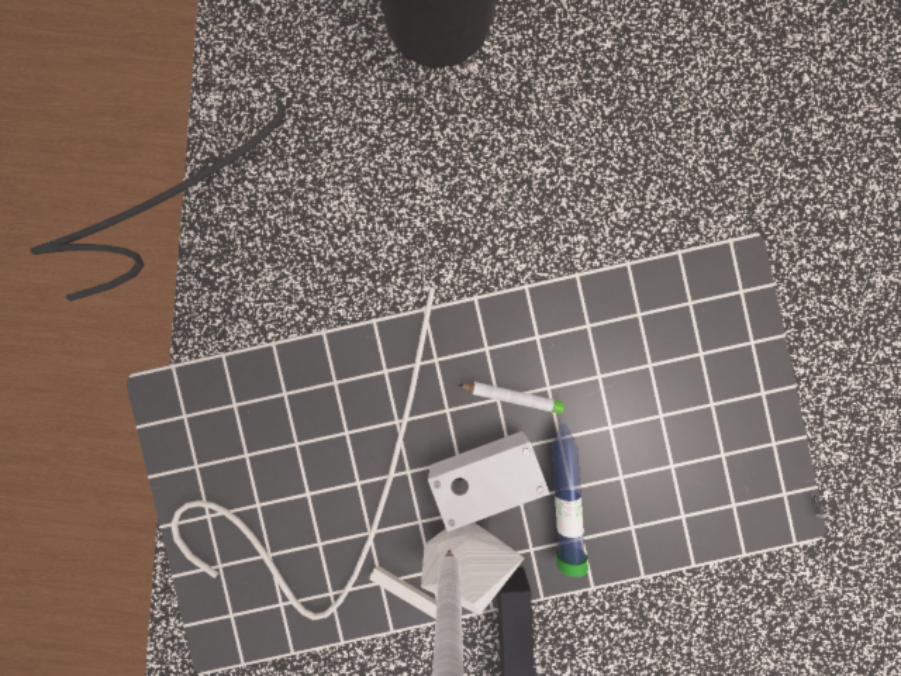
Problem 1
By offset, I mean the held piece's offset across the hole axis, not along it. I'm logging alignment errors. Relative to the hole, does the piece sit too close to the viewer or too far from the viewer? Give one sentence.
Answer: It sits too close to the viewer.
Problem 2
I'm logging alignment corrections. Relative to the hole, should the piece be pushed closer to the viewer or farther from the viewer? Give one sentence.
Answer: It should be pushed farther from the viewer.
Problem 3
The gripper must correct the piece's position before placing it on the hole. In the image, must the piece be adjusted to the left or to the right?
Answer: To the right
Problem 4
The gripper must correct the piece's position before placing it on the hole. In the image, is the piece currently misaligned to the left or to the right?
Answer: To the left
